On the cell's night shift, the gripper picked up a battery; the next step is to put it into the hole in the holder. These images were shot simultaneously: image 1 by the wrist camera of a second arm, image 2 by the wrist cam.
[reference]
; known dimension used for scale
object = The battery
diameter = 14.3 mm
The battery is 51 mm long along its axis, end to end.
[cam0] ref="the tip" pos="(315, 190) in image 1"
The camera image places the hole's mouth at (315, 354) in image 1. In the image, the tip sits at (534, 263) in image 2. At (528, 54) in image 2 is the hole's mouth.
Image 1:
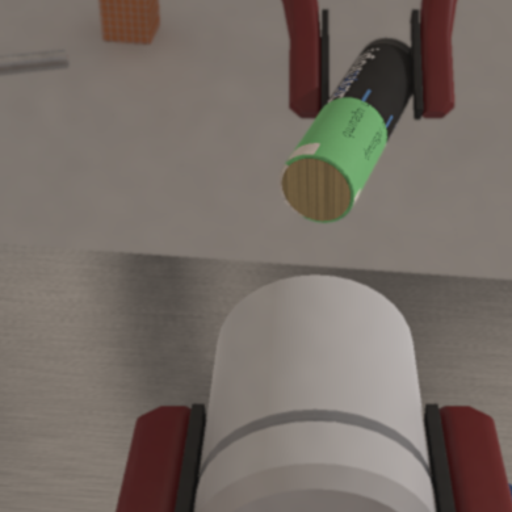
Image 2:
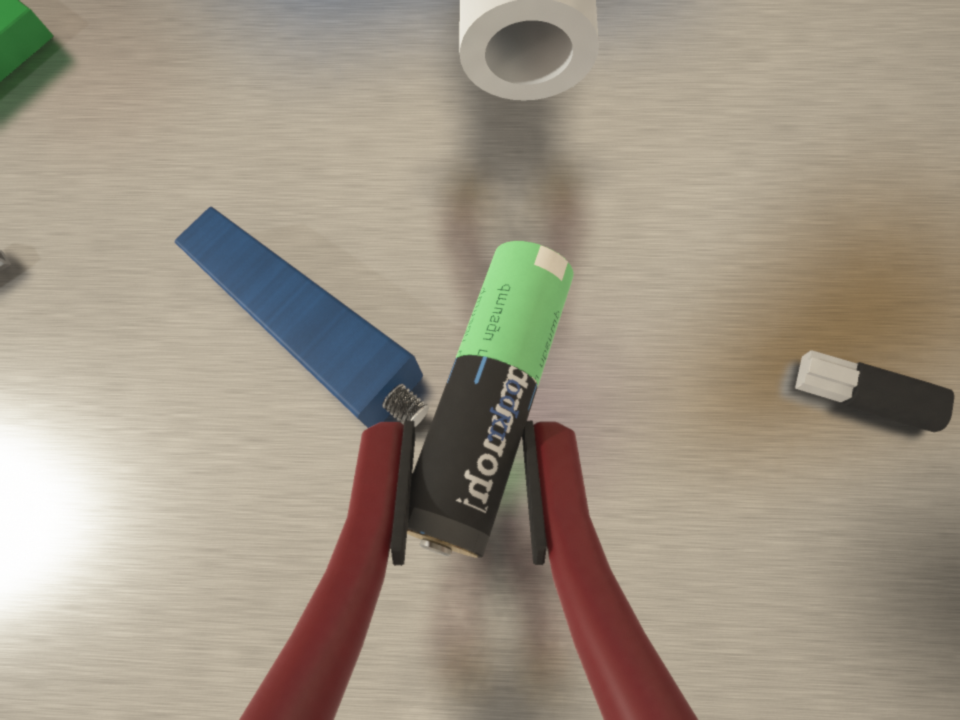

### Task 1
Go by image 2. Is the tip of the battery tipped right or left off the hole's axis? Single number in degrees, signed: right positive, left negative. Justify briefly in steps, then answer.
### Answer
Tip at (534, 263)
50 mm back along its center line: (437, 543)
If it were straight, that would be at (543, 561)
The difference has a component of 103.9 px left
At about 6.56 px/mm, that's 103.9 / 6.56 = 15.8 mm
Its back end leans asin(15.8 / 50) = 18° that way, so its tip points right
Answer: 18
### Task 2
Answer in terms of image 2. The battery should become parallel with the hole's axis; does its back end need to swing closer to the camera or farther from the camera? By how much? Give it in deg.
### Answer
Farther, 6 deg
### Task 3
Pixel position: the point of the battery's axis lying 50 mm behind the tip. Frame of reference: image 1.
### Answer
(389, 68)
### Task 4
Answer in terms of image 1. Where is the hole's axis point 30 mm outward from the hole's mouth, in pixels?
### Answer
(315, 234)
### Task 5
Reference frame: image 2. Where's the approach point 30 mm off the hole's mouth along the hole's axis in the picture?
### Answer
(532, 191)
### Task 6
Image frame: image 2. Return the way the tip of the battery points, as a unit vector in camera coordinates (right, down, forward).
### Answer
[0.32, -0.89, 0.33]
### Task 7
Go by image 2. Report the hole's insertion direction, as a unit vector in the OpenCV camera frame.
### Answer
[0.00, -0.96, 0.28]
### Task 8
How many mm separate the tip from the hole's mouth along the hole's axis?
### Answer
44.1 mm
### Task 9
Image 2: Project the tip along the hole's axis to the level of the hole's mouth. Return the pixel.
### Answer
(528, 54)
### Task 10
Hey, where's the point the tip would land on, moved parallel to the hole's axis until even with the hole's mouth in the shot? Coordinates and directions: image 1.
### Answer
(315, 354)
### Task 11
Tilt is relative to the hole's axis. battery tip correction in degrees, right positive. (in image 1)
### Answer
19
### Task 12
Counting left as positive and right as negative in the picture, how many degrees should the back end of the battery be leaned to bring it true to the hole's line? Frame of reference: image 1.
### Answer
19°
